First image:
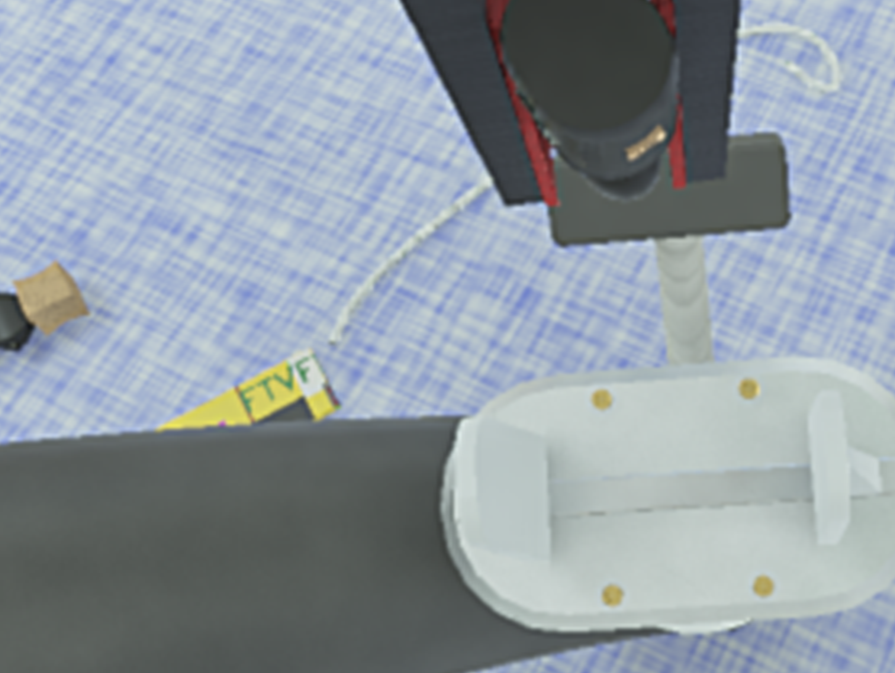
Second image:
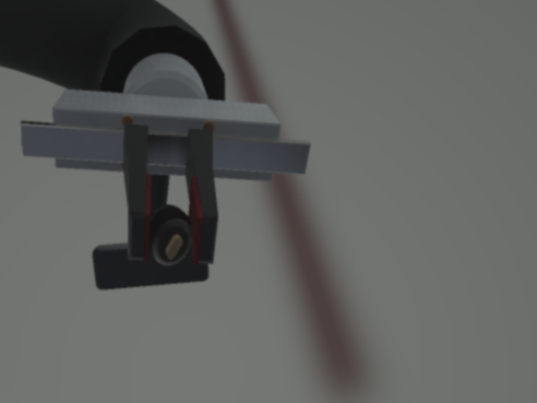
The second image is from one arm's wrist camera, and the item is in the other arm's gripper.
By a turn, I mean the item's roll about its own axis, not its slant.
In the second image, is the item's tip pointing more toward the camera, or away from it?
Toward

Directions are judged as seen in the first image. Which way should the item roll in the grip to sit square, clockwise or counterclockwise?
Clockwise

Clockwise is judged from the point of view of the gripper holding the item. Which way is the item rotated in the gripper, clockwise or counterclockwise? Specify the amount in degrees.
Counterclockwise, 28.2 deg

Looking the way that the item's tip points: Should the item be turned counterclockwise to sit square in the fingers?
No

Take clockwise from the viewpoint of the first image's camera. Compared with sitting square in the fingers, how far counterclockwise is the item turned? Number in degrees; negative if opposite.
28.2
